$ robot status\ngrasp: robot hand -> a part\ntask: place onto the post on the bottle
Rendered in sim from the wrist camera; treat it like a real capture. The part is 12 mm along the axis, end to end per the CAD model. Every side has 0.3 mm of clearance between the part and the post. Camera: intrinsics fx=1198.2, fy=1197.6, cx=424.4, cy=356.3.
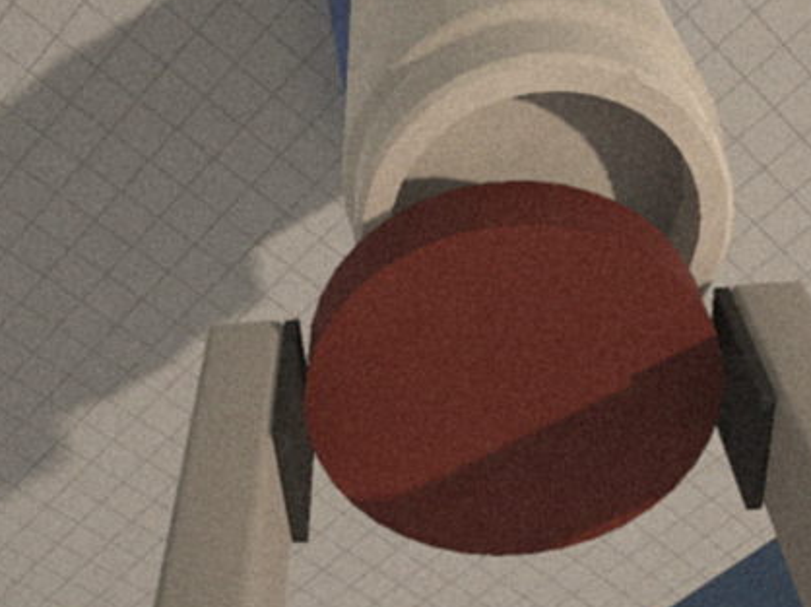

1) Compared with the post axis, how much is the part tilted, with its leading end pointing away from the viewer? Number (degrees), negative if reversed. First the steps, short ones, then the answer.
If it were straight, the part would be seen about 36° from end-on
It's seen about 36° from end-on
Its tail end leans 36 - 36 = 0°
=> 0
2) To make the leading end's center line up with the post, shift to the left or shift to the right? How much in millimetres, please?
right, 7.9 mm
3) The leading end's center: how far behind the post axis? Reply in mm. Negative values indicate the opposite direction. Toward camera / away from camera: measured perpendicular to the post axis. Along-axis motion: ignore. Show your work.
Leading end at (506, 355), post at (544, 237)
Gap along the axis ≈ 1.5 mm
Pushed straight on, it lands at (505, 349)
Its miss has a component of 103.5 px away from the viewer
Scale that way ≈ 6.14 px/mm
Offset = 103.5 / 6.14 = 16.9 mm
=> 16.9
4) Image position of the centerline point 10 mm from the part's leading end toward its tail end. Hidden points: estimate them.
(513, 400)
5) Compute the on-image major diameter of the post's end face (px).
368 px
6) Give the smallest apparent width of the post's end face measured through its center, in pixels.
313 px
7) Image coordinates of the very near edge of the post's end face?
(517, 68)
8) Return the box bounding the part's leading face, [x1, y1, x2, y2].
[308, 179, 703, 501]
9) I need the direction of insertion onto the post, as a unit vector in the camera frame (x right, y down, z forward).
[-0.03, -0.59, 0.81]
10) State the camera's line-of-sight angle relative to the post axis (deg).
31 degrees
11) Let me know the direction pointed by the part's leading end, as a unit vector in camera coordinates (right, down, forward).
[-0.03, -0.59, 0.81]
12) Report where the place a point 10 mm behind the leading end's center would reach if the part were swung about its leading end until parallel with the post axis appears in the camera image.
(513, 400)
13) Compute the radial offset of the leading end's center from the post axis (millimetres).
18.6 mm
